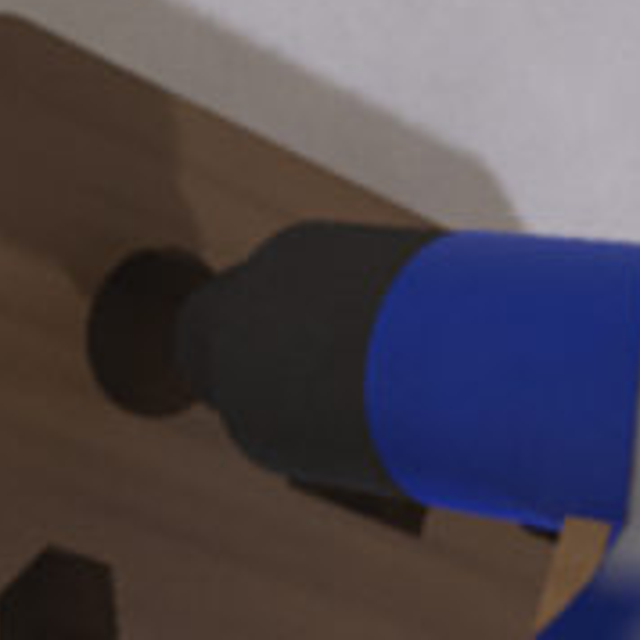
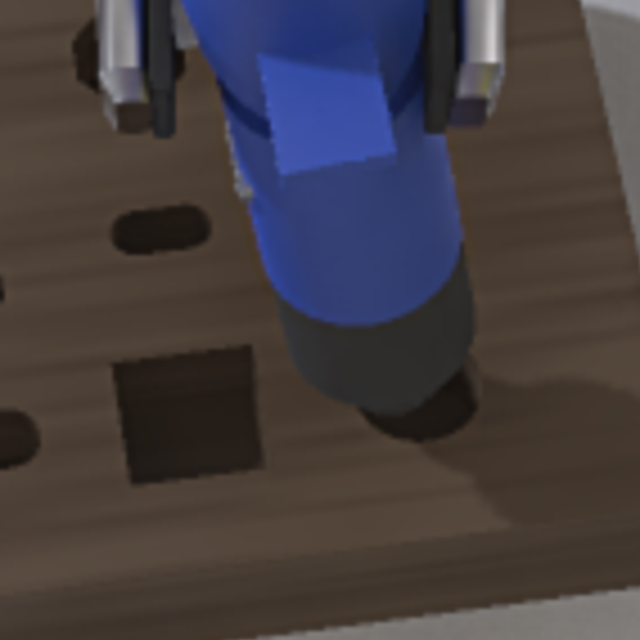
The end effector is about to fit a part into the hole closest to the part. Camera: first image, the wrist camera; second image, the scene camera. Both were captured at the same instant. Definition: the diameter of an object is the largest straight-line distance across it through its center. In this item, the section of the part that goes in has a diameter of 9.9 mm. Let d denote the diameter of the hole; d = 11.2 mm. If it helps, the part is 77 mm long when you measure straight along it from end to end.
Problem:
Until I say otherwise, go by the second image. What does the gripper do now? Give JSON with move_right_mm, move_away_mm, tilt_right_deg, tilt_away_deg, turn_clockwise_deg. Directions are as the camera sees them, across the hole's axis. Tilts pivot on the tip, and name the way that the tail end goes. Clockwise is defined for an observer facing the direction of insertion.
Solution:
{"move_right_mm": 2.2, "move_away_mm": 1.1, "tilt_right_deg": 8, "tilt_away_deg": 1, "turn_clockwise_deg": 0}
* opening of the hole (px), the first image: [160, 331]
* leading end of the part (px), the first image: [216, 335]
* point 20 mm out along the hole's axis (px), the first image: [336, 339]
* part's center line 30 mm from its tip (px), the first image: [546, 378]
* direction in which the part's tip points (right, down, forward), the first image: [-0.76, 0.06, 0.64]
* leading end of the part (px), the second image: [392, 378]
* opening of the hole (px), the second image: [417, 385]
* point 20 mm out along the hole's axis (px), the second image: [424, 265]
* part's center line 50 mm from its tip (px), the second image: [321, 61]
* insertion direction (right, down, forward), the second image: [0.03, 0.54, 0.84]
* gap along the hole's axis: 2.9 mm
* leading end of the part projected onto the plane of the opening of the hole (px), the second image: [391, 395]
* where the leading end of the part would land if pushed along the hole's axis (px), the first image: [192, 334]
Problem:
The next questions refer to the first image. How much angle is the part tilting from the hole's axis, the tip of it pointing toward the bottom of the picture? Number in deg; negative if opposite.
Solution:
-3
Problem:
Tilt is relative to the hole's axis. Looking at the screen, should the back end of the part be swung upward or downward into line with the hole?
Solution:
upward
